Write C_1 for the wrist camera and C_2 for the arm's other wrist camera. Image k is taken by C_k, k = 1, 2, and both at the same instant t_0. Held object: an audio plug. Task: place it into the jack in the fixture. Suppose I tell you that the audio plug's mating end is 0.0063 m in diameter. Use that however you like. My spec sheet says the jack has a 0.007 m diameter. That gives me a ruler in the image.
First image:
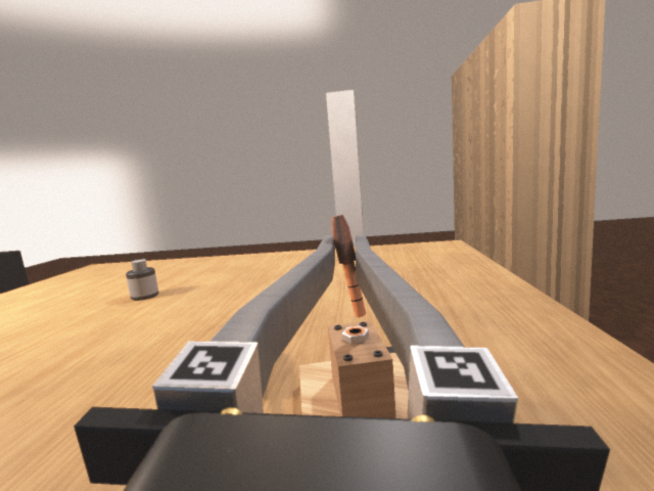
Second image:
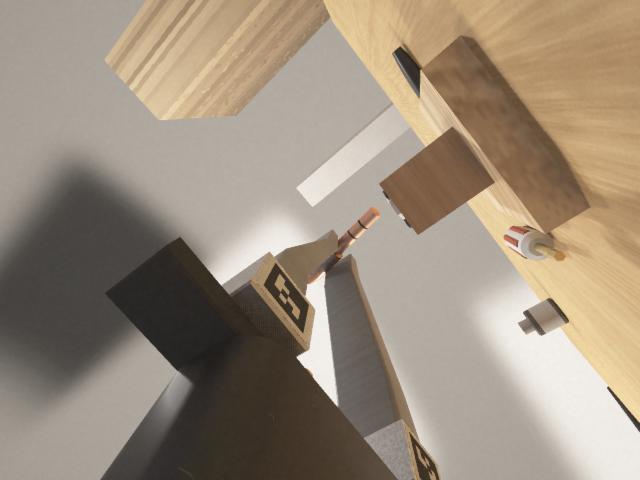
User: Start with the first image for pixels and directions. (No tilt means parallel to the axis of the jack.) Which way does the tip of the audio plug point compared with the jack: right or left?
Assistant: Right
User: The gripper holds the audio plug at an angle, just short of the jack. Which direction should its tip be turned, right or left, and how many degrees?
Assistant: Left, 9 degrees
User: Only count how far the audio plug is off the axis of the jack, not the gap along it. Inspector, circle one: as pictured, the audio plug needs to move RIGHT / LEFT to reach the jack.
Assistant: Left
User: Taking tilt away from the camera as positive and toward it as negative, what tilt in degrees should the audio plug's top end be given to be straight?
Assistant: -4°
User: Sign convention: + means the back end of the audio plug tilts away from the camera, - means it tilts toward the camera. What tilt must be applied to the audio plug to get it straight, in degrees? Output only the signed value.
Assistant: -4
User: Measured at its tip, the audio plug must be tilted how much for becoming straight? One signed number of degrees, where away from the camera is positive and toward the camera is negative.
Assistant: +4°
